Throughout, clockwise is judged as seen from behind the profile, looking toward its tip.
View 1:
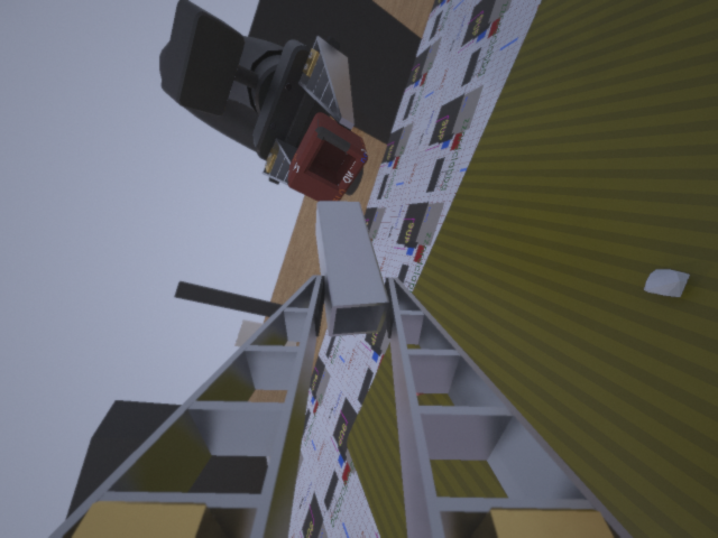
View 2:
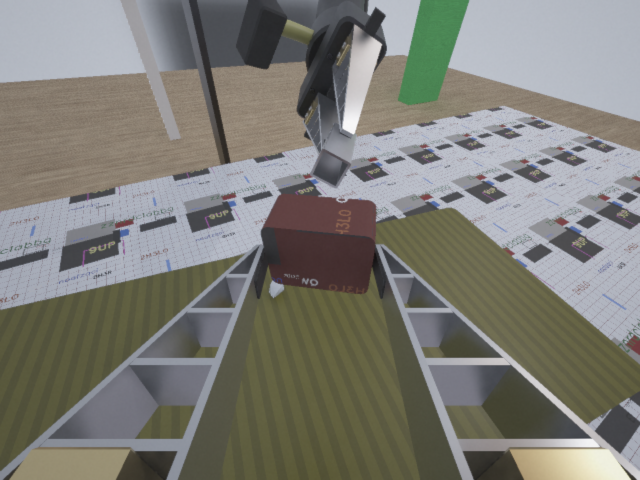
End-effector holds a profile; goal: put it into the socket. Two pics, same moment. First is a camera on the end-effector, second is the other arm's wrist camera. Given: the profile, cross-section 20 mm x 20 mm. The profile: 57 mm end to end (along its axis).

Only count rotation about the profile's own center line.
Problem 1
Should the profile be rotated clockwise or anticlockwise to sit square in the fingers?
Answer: Anticlockwise
